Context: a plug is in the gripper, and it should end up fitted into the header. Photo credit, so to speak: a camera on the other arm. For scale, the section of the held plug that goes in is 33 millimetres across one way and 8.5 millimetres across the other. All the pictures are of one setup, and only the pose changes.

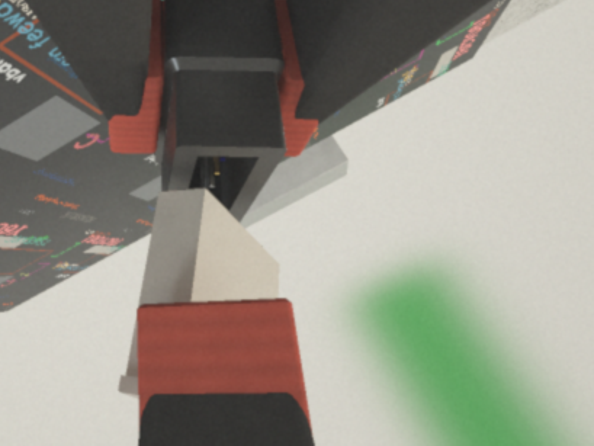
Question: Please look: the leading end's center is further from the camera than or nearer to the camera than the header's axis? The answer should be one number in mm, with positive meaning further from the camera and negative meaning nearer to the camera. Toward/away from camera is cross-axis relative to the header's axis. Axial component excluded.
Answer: 6.0

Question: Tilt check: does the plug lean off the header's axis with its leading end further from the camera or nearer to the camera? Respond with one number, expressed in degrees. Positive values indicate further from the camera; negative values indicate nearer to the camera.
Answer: 6

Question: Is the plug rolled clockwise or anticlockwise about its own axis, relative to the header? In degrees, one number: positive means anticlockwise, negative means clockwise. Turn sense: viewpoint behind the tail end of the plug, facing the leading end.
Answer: 33
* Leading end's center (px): (224, 229)
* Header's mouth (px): (212, 194)

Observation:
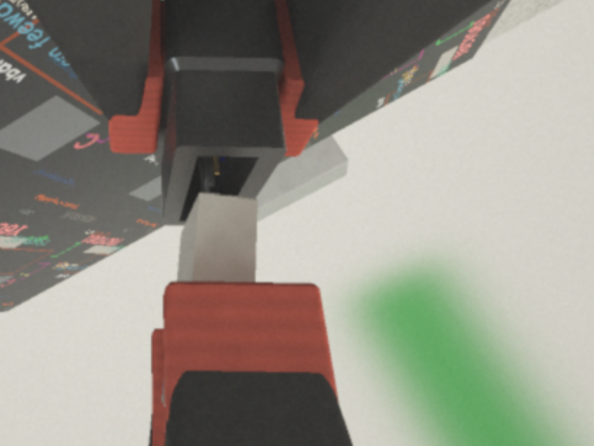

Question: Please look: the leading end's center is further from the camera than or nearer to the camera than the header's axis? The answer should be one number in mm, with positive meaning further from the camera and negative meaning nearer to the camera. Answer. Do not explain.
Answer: 2.1

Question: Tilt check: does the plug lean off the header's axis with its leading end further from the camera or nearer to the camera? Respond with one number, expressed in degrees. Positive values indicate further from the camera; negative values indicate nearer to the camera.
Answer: -4

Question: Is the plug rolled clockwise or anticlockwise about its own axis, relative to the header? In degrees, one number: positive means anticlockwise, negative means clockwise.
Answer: 0
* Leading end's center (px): (212, 218)
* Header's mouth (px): (212, 194)

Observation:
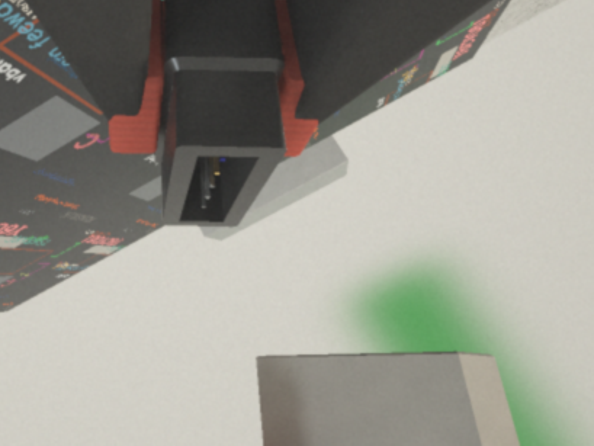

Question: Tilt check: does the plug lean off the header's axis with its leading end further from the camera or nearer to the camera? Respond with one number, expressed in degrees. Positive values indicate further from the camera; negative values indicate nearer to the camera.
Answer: -1

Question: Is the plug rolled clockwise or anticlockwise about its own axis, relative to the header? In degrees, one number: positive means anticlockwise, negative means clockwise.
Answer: -33
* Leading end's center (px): (358, 355)
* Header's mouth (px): (212, 194)

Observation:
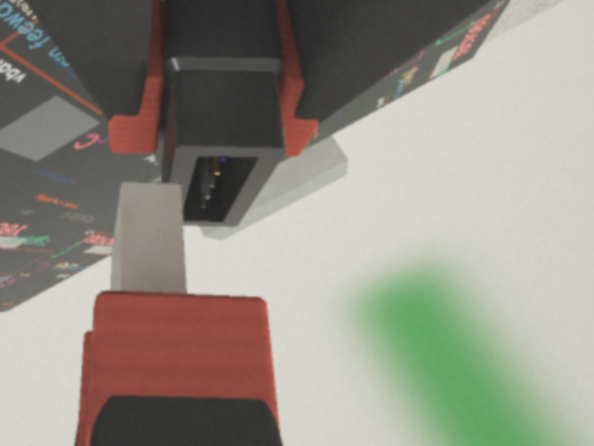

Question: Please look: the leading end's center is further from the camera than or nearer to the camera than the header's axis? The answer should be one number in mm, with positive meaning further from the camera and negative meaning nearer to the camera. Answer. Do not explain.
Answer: -1.4

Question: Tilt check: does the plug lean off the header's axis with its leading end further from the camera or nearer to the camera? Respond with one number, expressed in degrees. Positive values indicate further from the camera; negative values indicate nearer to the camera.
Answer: 5

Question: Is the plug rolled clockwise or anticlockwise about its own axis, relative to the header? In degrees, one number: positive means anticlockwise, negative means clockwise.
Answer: -4
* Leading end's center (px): (140, 223)
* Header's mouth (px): (212, 194)

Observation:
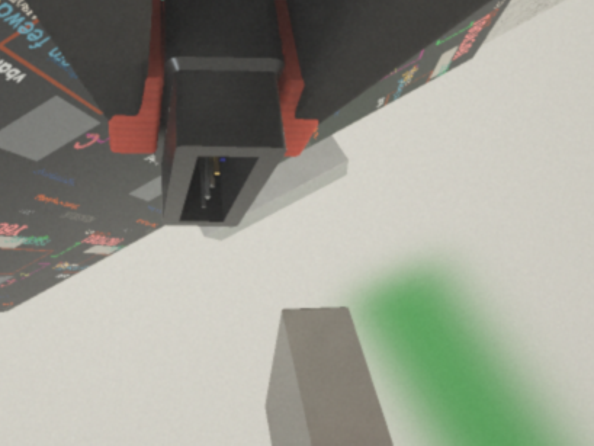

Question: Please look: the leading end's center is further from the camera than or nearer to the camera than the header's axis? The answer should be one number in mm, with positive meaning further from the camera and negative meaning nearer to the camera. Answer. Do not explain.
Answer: 3.1

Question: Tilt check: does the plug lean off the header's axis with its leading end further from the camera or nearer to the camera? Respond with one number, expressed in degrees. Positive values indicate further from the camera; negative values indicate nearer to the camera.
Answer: 20

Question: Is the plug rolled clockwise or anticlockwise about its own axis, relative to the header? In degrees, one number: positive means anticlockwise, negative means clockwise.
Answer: 6
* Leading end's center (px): (300, 361)
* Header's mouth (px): (212, 194)

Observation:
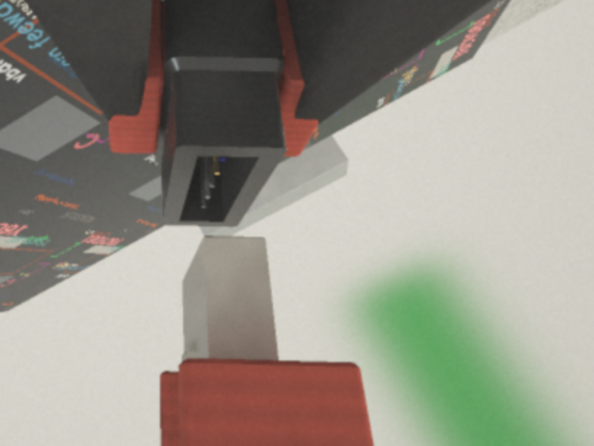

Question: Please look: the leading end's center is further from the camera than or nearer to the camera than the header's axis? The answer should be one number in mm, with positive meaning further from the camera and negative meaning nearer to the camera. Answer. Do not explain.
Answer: 0.0

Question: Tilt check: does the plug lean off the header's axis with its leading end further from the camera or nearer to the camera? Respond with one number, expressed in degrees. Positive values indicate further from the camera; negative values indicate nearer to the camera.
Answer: 0

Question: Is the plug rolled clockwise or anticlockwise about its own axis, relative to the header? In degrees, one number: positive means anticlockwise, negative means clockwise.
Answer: 0
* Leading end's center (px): (216, 261)
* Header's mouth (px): (212, 194)

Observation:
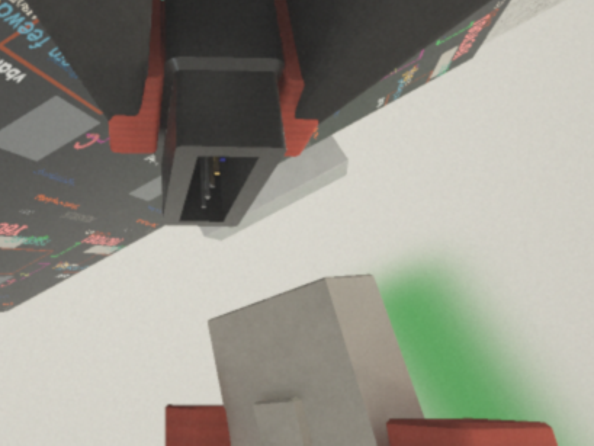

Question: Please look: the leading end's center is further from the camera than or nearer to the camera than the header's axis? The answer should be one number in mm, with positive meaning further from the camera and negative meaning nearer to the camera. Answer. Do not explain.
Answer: 3.1

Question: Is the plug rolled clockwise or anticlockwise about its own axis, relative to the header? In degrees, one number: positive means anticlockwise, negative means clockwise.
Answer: -21
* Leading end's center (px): (278, 299)
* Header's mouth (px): (212, 194)

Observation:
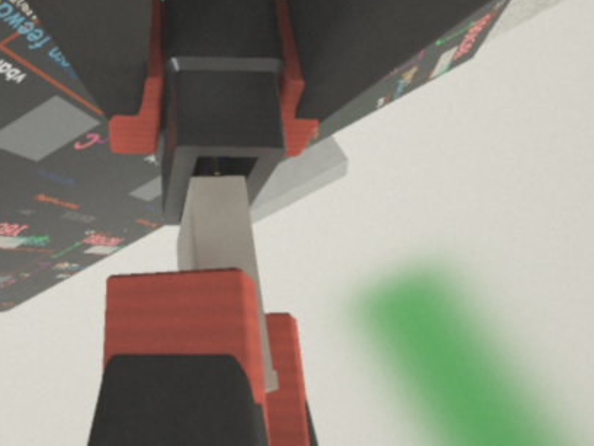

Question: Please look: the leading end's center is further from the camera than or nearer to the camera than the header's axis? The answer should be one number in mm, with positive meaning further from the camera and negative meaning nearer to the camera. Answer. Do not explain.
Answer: 6.4

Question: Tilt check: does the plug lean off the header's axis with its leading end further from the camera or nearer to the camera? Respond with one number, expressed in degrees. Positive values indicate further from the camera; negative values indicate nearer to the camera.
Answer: 4

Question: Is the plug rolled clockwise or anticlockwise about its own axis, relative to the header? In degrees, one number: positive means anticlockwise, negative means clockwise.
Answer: 0
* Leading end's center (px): (205, 213)
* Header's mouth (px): (212, 194)
